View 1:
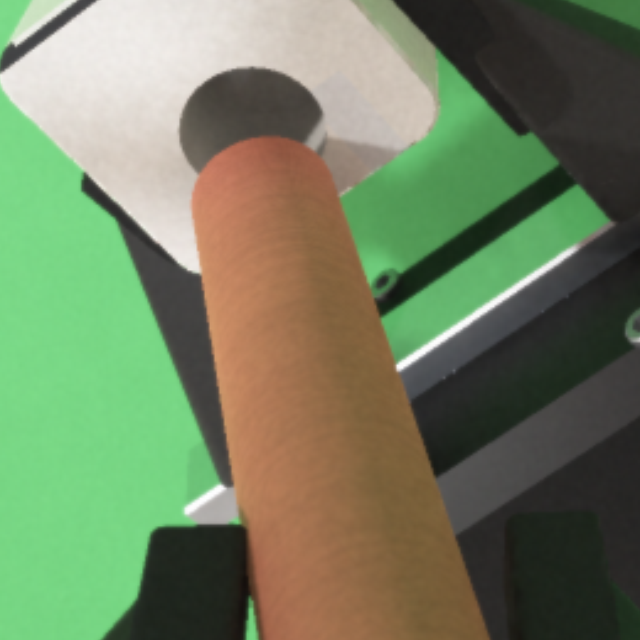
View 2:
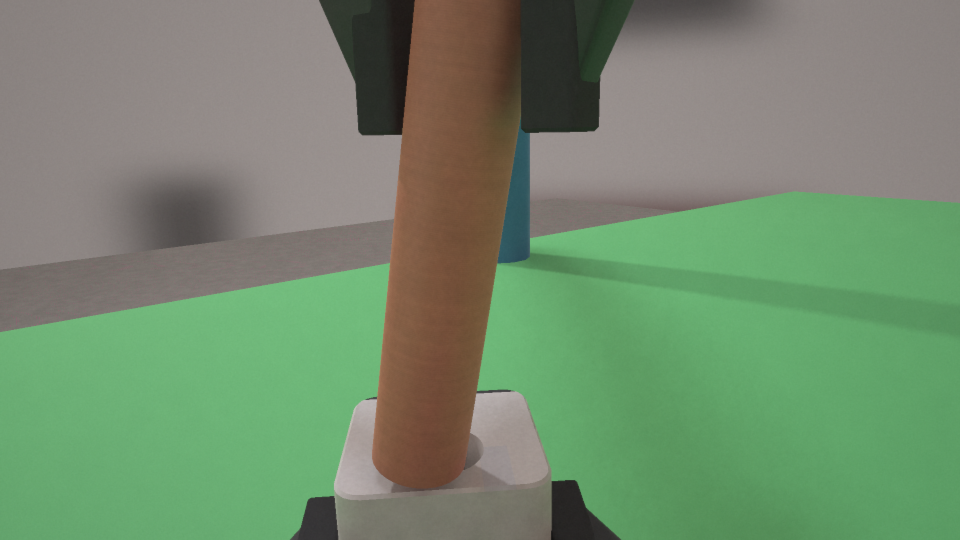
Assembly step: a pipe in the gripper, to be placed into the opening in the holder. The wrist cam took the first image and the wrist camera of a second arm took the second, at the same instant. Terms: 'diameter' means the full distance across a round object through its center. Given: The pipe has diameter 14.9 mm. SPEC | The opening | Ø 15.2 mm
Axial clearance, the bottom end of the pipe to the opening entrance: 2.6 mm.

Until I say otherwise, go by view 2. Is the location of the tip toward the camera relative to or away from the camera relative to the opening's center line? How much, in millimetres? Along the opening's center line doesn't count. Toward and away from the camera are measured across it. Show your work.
View 2: tip at (419, 456), opening at (439, 449)
View 1: tip at (263, 200), opening at (253, 132)
Let g be the gap along the axis, d the offset away from view 2's camera, and s the offset to the right in view 2
s ≈ -3.4 mm
In view 2 it looks -0.7 mm out along the axis: 0.86 g + 0.51 d + 0.01 s = -0.7
In view 1 it looks 6.7 mm out along the axis: 0.47 g - 0.56 d - 0.68 s = 6.7
Solving: g = 2.6 mm, d = -5.7 mm
Final answer: Toward, 5.7 mm
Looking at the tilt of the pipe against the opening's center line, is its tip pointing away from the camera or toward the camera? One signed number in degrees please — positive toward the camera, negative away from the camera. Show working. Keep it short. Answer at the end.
If it were straight, the pipe would be seen about 59° from end-on
It's seen about 52° from end-on
Its tail end leans 59 - 52 = 7° toward the camera, so its tip points away from the camera
Final answer: -7
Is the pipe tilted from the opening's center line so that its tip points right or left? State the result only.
Left
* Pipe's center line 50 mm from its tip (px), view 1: (346, 534)
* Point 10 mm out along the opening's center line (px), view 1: (245, 180)
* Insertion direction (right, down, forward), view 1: [-0.10, -0.39, 0.92]
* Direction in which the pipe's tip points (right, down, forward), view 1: [-0.29, -0.37, 0.88]
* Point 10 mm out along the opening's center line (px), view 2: (437, 395)
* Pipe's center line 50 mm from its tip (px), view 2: (459, 139)
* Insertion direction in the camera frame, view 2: [0.02, 0.97, 0.24]
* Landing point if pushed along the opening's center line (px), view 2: (419, 470)
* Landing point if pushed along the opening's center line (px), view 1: (265, 187)
